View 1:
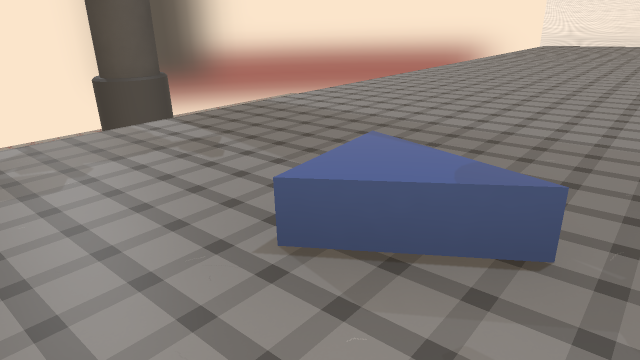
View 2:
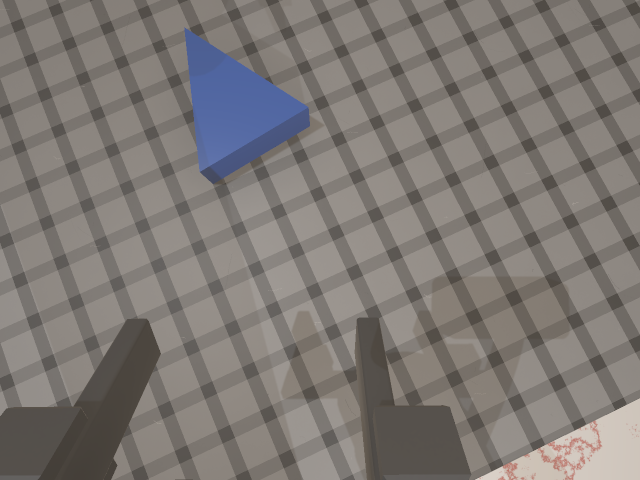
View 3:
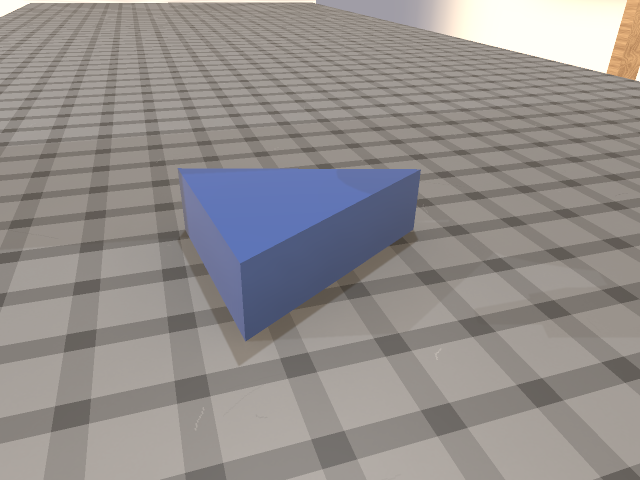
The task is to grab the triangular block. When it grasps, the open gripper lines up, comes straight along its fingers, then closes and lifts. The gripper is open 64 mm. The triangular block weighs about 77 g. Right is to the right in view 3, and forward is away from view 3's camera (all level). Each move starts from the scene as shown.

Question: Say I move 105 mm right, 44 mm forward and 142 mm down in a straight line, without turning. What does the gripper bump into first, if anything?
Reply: The table

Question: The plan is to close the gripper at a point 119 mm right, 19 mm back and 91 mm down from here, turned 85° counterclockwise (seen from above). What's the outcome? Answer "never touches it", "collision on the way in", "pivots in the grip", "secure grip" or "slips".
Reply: slips
